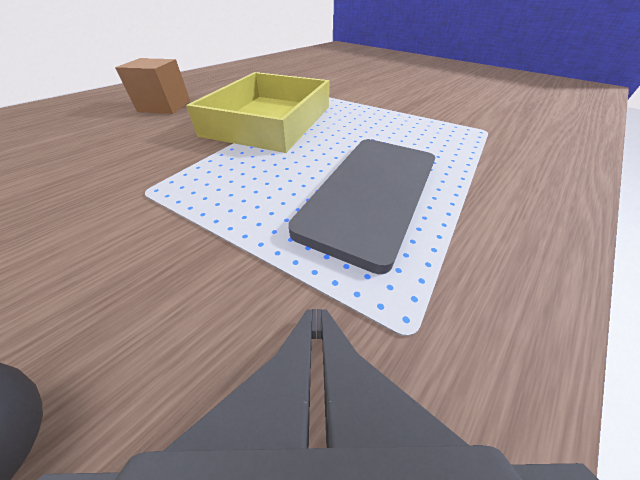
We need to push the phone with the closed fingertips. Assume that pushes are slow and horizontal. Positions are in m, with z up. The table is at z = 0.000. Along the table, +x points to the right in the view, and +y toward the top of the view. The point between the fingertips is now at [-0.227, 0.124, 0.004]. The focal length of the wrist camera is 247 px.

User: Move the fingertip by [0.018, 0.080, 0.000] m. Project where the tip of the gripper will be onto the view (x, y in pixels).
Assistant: [341, 212]

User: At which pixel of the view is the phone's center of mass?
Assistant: [372, 189]

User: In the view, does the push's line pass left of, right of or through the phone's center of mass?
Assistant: Left of it

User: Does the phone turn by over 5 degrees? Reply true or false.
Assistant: true

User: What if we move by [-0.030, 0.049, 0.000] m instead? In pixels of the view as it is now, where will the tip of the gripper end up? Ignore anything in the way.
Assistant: [271, 242]
